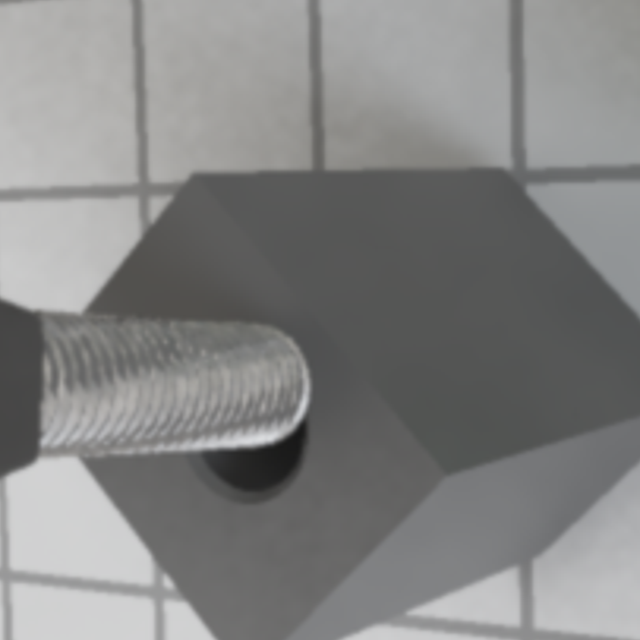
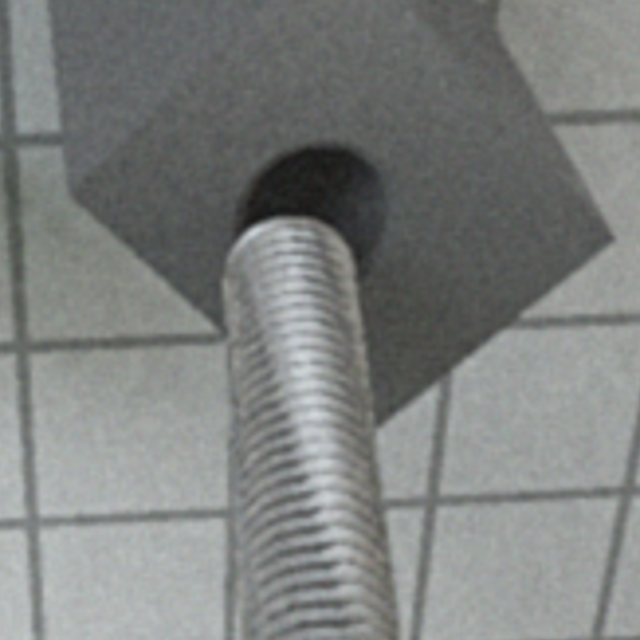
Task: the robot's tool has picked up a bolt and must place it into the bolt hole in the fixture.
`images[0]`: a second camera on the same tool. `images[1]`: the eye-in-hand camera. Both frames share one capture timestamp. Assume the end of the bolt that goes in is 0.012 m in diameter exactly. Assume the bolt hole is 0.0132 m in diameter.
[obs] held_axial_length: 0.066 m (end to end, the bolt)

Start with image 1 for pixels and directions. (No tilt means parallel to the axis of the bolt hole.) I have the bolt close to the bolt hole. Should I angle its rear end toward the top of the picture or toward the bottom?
Bottom
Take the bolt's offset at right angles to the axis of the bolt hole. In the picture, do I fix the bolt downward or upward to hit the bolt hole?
Fix it downward in the picture.
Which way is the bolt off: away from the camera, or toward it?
toward
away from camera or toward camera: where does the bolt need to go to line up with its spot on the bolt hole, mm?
away from camera, 3 mm
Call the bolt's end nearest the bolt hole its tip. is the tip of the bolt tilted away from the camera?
yes
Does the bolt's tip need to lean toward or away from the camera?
It needs to lean toward the camera.
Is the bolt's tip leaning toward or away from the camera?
It's leaning away from the camera.
